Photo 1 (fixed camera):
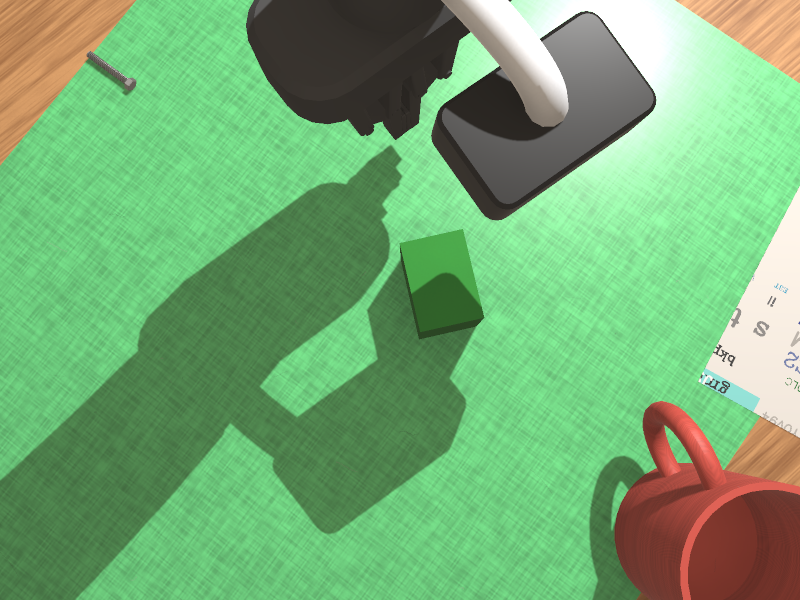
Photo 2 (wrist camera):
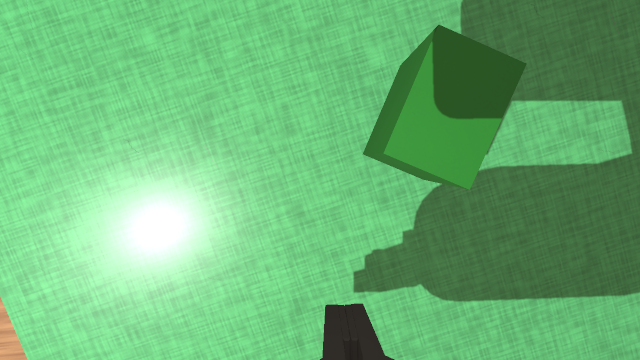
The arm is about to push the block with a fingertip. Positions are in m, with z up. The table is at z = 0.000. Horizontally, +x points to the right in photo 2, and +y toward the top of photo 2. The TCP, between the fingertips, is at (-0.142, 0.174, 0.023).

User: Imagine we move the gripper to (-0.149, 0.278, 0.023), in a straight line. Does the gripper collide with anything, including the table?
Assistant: No.

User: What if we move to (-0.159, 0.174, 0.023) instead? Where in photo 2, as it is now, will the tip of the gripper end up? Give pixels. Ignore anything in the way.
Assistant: (302, 316)
